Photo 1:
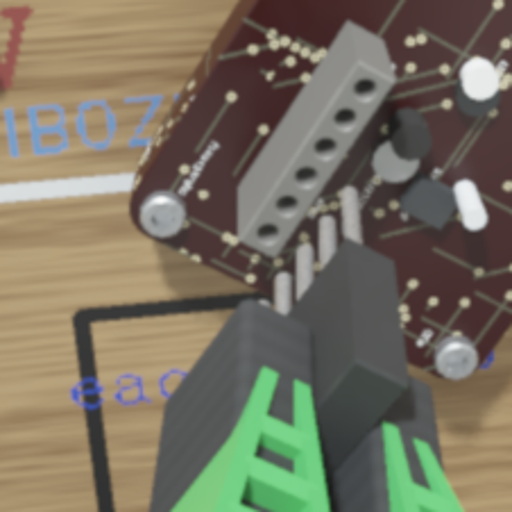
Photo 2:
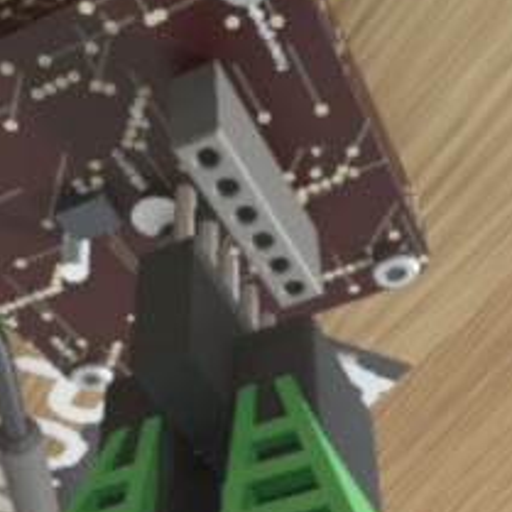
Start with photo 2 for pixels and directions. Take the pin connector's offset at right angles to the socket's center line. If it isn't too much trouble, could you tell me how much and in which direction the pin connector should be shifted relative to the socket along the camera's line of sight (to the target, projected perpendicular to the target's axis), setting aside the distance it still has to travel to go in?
6.1 mm away from the camera

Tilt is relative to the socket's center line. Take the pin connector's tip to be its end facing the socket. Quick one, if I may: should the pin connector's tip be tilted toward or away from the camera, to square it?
Toward

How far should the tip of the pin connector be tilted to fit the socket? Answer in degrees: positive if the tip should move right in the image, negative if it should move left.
-2.1°

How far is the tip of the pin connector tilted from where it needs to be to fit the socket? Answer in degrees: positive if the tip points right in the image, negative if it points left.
+2.1°

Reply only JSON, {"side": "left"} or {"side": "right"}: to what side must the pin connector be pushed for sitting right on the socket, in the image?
{"side": "right"}

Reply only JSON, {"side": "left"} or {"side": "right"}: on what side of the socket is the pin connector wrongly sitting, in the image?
{"side": "left"}

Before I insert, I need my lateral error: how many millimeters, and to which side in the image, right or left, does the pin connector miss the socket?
2.2 mm, left
